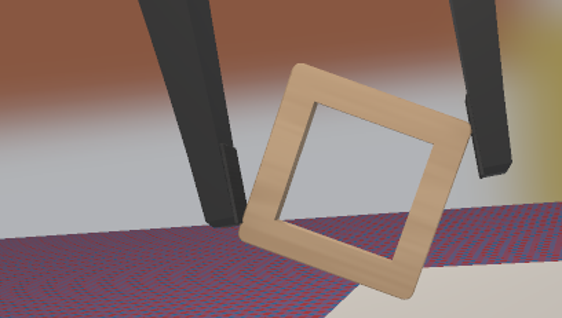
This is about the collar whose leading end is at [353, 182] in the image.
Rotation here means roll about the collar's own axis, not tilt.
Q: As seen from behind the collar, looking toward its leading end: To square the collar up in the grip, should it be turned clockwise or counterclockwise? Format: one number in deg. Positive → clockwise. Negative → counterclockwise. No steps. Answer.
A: 31
